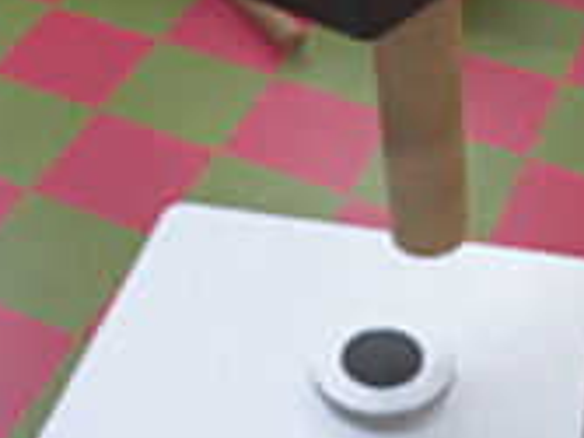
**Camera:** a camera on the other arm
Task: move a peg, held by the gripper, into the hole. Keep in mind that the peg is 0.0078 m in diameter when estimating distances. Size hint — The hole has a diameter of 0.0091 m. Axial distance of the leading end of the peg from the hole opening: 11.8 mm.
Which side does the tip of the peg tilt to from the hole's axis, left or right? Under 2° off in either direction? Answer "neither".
Right

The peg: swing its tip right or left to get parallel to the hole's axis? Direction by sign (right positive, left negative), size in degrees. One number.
-3

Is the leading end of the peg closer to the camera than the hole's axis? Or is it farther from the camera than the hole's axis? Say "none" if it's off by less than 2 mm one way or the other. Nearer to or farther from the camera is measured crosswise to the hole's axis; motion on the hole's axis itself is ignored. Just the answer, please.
Farther

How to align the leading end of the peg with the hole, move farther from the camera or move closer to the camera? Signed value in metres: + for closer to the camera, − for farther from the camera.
0.0060

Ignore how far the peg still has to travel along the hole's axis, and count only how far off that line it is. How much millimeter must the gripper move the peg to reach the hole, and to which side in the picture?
5.2 mm to the left

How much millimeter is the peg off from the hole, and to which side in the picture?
5.2 mm to the right

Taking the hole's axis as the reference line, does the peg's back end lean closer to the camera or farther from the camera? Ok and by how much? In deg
1° closer
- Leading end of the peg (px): (429, 237)
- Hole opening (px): (381, 357)
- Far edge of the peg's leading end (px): (428, 215)
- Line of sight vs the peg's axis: 47°
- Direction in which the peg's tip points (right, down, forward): [0.21, 0.71, 0.67]
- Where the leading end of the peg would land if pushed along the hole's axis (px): (429, 316)
